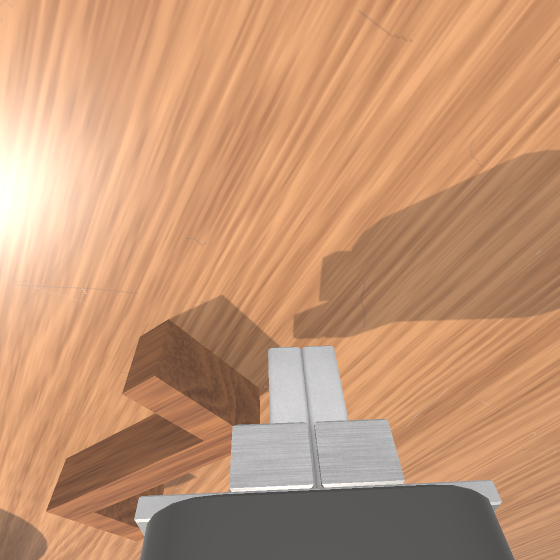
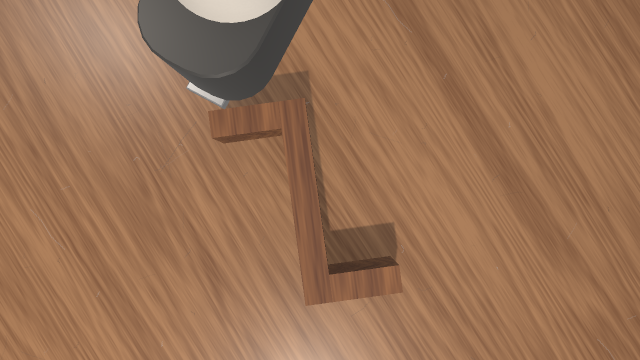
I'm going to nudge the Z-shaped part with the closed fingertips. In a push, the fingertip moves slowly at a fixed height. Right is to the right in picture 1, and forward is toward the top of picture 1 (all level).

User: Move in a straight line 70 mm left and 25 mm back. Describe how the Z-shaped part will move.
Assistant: It slides, and turns counterclockwise by about 20° (seen from above).
